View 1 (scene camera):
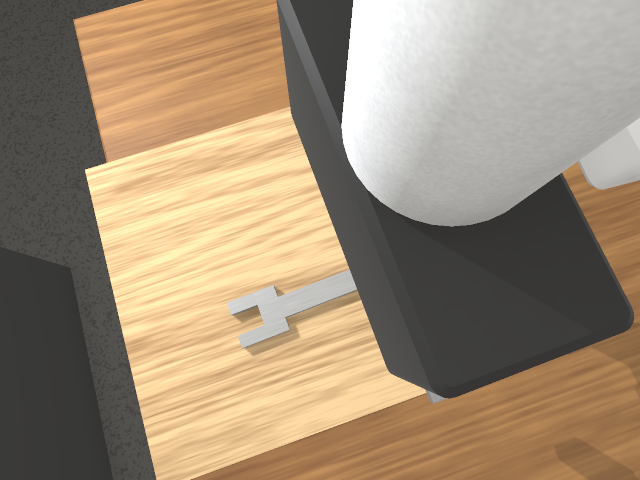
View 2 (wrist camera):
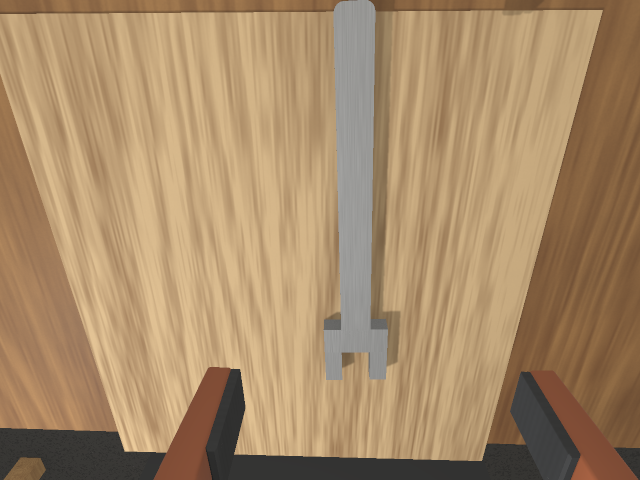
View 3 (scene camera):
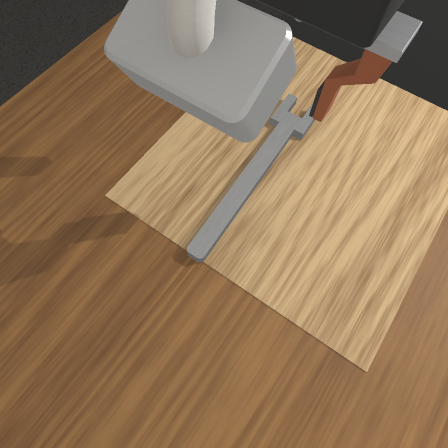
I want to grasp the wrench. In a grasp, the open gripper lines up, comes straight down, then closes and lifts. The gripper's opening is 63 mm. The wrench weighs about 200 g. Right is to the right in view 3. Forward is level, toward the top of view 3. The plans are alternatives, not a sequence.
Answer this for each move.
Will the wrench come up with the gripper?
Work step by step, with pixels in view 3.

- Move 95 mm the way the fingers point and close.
Open fingertips: (221, 154) and (286, 191)
Their height above the table: 6 mm
Way in: clear.
The fingers overlap it by 3 mm from their tips.
Width at the pads: 14 mm
Once gripped, the pads press on it head-on.
Weight: about 200 g
Center of mass: (259, 165), 10 mm horizontally from the middle of where it's gripped
The pads can hold that.
Answer: Yes

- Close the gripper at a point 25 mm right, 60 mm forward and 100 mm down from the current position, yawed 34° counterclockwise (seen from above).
Open fingertips: (242, 119) and (312, 119)
Their height above the table: 1 mm
Way in: a finger hits the wrench at (315, 109).
Answer: No

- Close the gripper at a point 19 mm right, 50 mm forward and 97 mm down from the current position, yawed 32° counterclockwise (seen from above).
Open fingertips: (236, 124) and (307, 127)
Their height above the table: 4 mm
Way in: a finger hits the wrench at (309, 122).
Answer: No

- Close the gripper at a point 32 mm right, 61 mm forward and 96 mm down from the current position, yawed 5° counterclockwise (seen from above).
Open fingertips: (254, 102) and (318, 130)
Their height above the table: 5 mm
Way in: clear.
The fingers overlap it by 4 mm from their tips.
Width at the pads: 32 mm
Once gripped, the pads press on it head-on.
Weight: about 200 g
Center of mass: (259, 165), 60 mm horizontally from the middle of where it's gripped
The pads can hold that.
Answer: Yes

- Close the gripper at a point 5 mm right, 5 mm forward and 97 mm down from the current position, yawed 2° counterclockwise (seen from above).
Open fingertips: (225, 152) and (291, 186)
Their height above the table: 4 mm
Way in: clear.
The fingers overlap it by 5 mm from their tips.
Width at the pads: 14 mm
Once gripped, the pads press on it head-on.
Weight: about 200 g
Center of mass: (259, 165), 3 mm horizontally from the middle of where it's gripped
The pads can hold that.
Answer: Yes

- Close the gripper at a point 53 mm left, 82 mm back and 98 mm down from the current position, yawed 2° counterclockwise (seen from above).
Open fingertips: (149, 247) and (220, 290)
Their height above the table: 3 mm
Way in: clear.
Between the pads: nothing. They close 4 mm to the side of it.
Answer: No
